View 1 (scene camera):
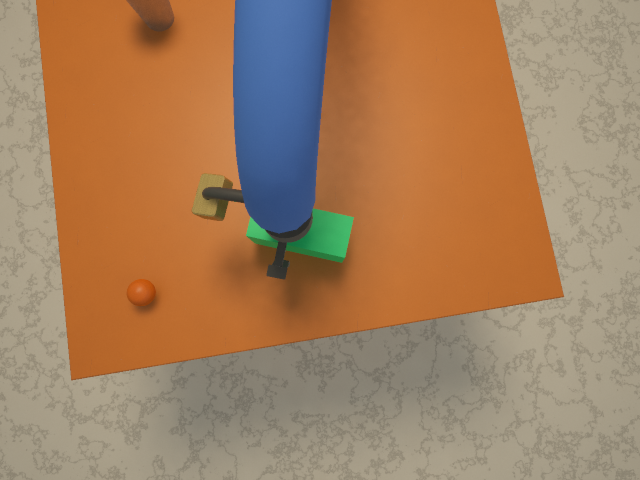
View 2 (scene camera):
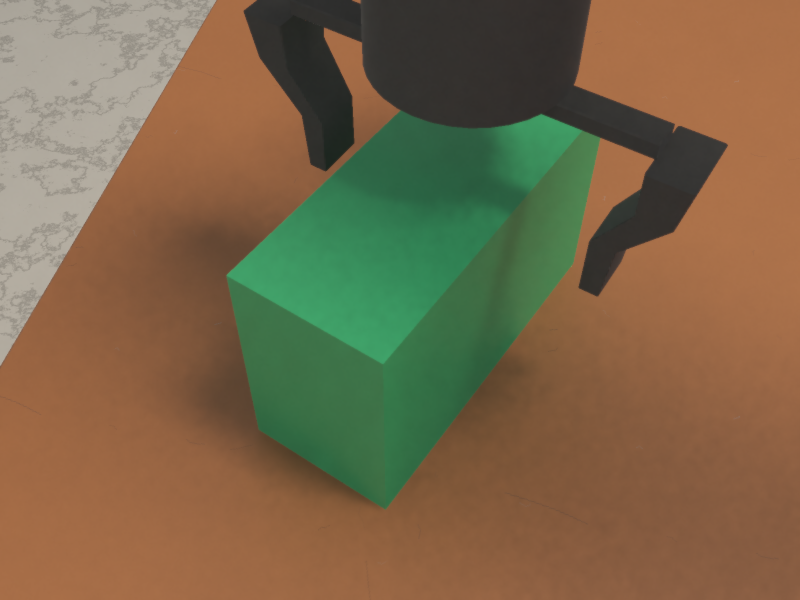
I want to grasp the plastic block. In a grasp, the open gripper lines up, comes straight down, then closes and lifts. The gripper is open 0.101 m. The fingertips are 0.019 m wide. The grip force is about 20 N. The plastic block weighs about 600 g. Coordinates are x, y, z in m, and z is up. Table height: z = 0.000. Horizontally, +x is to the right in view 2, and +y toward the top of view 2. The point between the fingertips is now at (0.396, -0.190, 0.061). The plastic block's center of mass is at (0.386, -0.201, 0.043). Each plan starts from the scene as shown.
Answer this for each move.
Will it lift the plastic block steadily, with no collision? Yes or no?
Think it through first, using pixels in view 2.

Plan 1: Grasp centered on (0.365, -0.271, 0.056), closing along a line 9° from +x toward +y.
Open fingertips: (198, 436) and (531, 393)
Their height above the table: 0.056 m
Way in: clear.
The fingers overlap it by 0.031 m from their tips.
They meet a corner or a slope.
That's too steep for friction to hold.
Answer: No

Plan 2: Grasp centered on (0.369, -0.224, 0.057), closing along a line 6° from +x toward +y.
Open fingertips: (226, 304) and (531, 279)
Their height above the table: 0.057 m
Way in: clear.
The fingers overlap it by 0.029 m from their tips.
Width at the pads: 0.083 m
Once gripped, the pads press on it about 25° from head-on.
Weight: about 600 g
Center of mass: (429, 268), 0.026 m horizontally from the middle of where it's gripped
That's more twist than the pads can resist.
Answer: No

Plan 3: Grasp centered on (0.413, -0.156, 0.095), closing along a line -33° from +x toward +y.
Open fingertips: (389, 24) and (648, 124)
Their height above the table: 0.095 m
Way in: clear.
Between the pads: nothing. They close 0.008 m short of it.
Answer: No

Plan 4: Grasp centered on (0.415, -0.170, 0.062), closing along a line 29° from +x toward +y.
Open fingertips: (387, 215) and (623, 124)
Their height above the table: 0.062 m
Way in: a finger hits the plastic block at (372, 147).
Answer: No

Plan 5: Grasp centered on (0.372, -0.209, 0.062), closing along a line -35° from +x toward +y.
Open fingertips: (274, 186) and (519, 315)
Their height above the table: 0.062 m
Way in: clear.
The fingers overlap it by 0.024 m from their tips.
Width at the pads: 0.056 m
Once gripped, the pads press on it head-on.
Weight: about 600 g
Center of mass: (429, 268), 0.014 m horizontally from the middle of where it's gripped
The pads can hold that.
Answer: Yes
